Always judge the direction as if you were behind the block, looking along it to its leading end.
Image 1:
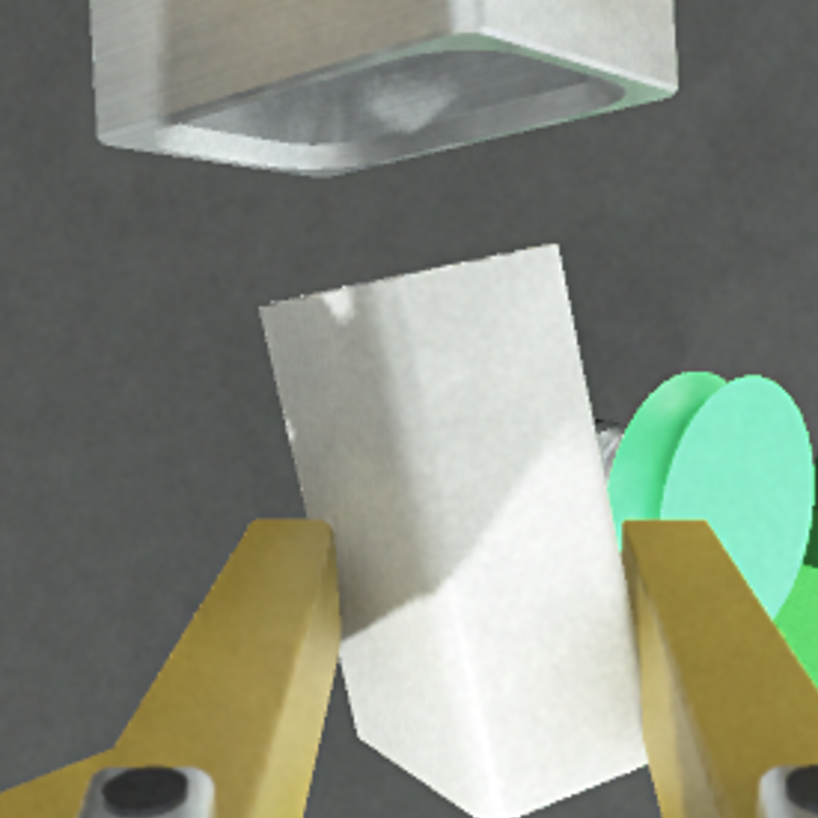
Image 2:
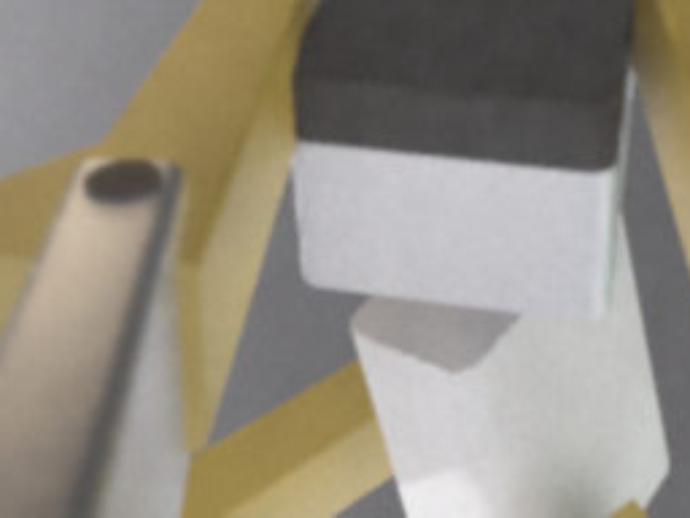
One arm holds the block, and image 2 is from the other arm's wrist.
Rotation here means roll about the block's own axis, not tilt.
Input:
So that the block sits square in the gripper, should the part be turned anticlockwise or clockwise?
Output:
Anticlockwise

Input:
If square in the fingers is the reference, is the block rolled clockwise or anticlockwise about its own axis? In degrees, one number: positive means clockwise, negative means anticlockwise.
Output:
25
